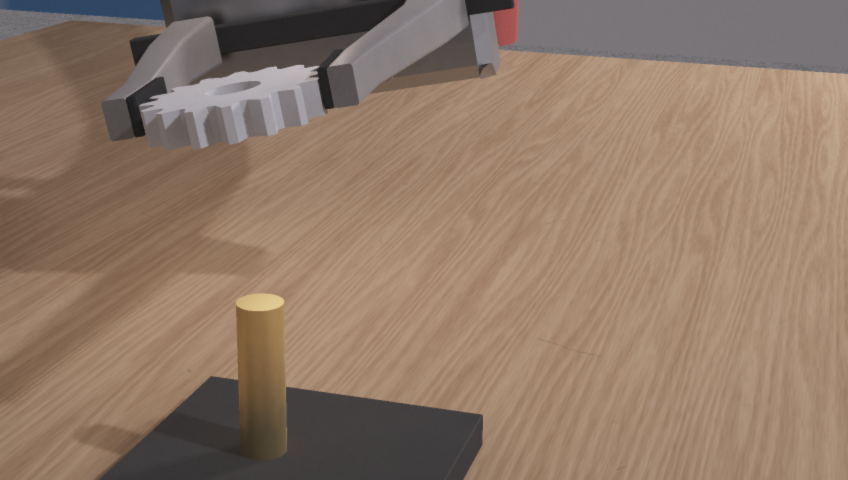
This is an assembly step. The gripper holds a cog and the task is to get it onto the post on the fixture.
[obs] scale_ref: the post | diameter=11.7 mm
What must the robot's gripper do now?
Swing the cog's back end 10 degrees to the right and 2 degrees toward the viewer, pivoting on its bottom. Shift the cog 3.4 mm to the right. Then push it straight on.
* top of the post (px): (260, 302)
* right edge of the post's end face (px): (284, 301)
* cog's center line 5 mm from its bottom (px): (236, 102)
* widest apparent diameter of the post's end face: 48 px
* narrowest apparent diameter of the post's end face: 17 px
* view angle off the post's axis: 69 degrees
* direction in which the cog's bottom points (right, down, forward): [0.17, 0.94, 0.30]
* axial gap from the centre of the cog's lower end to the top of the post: 44.9 mm
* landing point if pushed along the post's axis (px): (246, 303)
